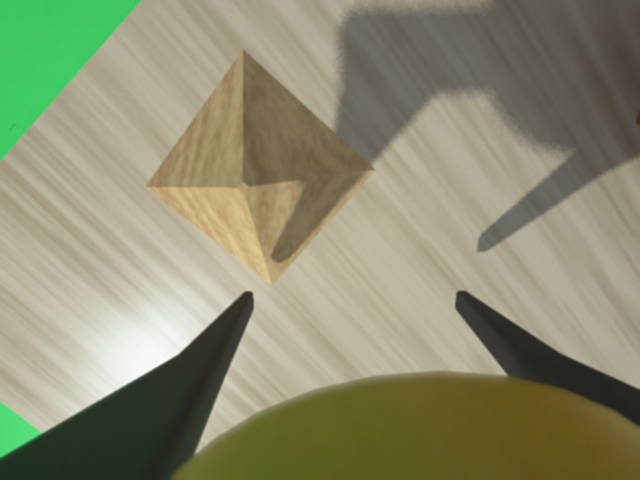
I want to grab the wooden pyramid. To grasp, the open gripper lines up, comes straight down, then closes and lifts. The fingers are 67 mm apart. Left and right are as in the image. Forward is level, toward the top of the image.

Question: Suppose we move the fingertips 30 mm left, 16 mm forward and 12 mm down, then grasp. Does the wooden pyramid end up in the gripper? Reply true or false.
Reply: false
